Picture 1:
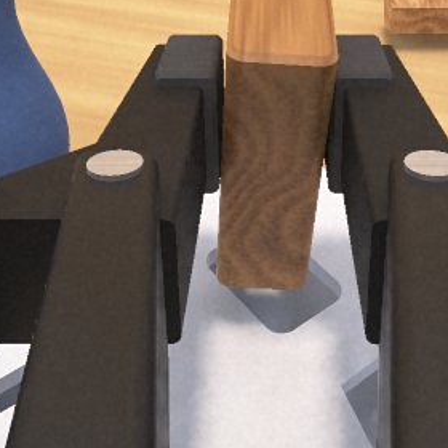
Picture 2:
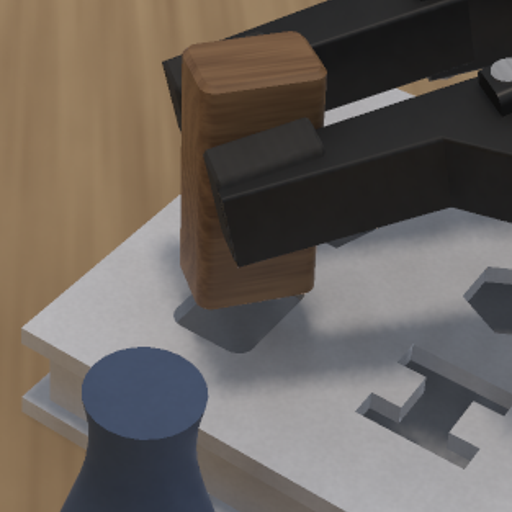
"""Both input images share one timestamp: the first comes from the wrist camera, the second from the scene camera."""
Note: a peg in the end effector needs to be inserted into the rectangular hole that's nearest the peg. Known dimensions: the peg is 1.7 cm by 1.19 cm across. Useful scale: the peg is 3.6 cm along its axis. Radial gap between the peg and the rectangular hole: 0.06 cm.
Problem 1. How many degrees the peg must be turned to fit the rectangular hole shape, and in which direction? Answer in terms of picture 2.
39° counterclockwise
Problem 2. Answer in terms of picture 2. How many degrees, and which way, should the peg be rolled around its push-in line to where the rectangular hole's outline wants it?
39° counterclockwise.
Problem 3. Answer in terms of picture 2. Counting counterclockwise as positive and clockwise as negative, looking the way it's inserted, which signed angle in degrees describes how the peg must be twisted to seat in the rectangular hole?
39°
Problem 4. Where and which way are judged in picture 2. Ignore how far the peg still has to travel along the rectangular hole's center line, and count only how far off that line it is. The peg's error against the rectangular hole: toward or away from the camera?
Toward
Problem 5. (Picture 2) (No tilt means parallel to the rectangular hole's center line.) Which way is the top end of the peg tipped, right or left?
It's tipped left.
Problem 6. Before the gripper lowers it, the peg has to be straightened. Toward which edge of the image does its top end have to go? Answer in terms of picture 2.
Right
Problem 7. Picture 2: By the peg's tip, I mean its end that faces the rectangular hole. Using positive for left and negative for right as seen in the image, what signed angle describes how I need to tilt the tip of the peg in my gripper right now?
2°
